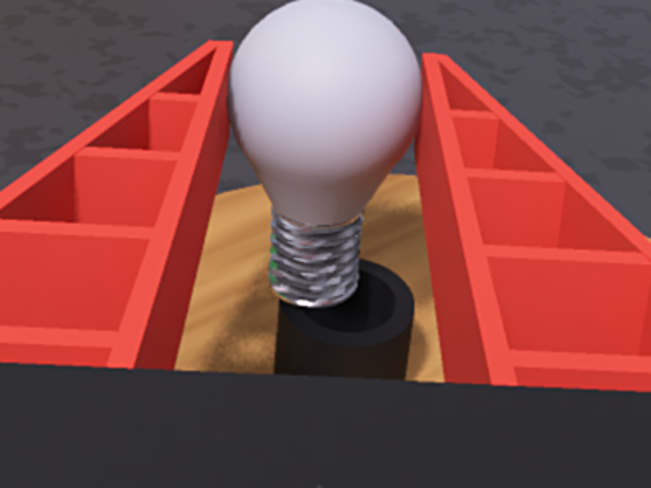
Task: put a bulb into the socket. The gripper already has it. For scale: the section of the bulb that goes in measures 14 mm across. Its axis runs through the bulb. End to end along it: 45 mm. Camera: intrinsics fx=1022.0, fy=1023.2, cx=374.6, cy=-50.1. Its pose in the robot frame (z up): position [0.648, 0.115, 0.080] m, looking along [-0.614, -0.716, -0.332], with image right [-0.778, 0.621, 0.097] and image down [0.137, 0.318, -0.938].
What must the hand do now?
Tilt the bulb's top 3.8 degrees towards the camera, pivoting on its lower end. Shift the bulb 5.5 mm right and 2.2 mm towards the camera. Then slide it straight in.
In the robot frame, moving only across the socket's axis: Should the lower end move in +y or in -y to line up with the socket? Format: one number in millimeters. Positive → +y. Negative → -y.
+5.2
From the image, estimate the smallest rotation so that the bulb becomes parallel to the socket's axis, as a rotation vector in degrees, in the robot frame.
[-4, 1, 0]
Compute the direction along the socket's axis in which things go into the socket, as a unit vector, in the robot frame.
[0.00, 0.00, -1.00]
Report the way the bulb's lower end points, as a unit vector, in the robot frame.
[0.03, 0.07, -1.00]
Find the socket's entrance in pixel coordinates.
(347, 298)
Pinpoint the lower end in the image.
(312, 282)
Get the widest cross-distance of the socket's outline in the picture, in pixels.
98 px
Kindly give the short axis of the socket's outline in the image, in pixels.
64 px
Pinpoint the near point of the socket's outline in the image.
(345, 332)
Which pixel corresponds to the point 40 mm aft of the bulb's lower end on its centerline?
(329, 35)
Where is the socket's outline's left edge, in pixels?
(298, 294)
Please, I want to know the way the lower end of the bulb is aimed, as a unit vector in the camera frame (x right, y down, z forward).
[-0.08, 0.96, 0.27]
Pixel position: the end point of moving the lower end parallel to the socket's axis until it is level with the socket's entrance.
(312, 285)
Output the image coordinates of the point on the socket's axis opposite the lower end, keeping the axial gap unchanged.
(347, 295)
